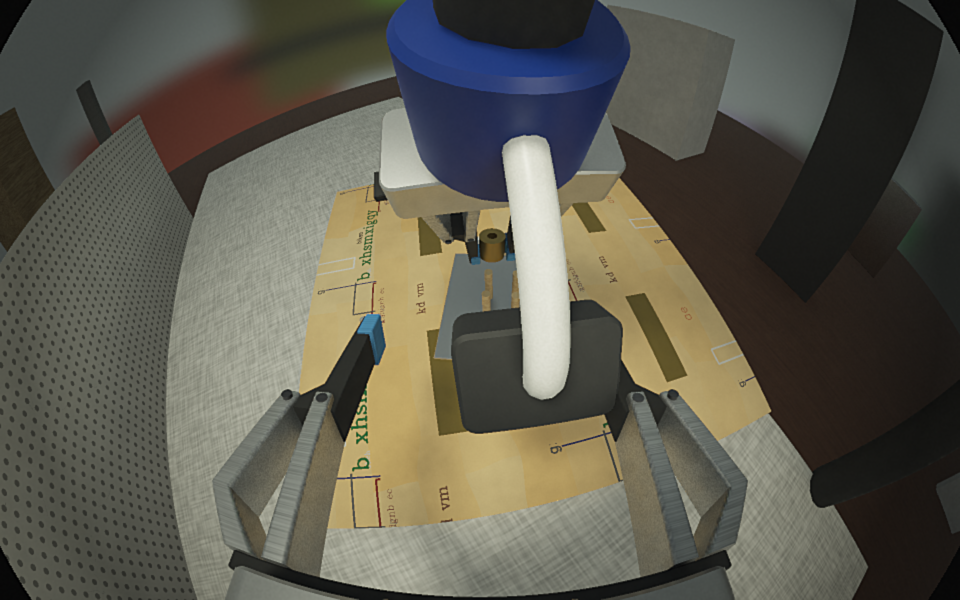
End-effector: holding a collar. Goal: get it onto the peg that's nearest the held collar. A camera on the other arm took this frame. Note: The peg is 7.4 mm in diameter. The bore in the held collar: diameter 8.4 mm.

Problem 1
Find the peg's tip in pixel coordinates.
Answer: (488, 271)
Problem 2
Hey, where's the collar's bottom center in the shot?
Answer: (491, 254)
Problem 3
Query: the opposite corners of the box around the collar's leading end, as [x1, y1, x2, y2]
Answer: [479, 246, 504, 262]
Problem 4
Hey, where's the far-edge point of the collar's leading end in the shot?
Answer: (491, 246)
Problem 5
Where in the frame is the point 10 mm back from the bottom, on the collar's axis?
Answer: (492, 245)
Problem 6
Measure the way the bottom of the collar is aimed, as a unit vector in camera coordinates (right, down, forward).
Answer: [0.01, 0.68, 0.73]
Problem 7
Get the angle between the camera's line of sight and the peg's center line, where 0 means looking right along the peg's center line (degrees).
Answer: 43 degrees
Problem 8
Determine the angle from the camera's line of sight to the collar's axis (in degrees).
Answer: 51 degrees
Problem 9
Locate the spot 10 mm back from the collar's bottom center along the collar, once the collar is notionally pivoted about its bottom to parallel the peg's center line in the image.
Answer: (491, 245)
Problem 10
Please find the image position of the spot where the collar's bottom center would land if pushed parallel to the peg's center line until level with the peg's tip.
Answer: (492, 272)
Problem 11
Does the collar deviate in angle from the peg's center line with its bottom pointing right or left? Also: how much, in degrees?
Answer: Left, 2 degrees
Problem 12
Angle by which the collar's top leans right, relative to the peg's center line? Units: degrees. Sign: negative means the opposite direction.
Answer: 2
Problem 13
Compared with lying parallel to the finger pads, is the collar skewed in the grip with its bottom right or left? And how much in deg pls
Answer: Left, 3 degrees
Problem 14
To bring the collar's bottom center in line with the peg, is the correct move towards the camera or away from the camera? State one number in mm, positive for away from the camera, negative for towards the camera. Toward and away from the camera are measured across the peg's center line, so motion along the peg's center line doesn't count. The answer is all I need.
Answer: 0.9
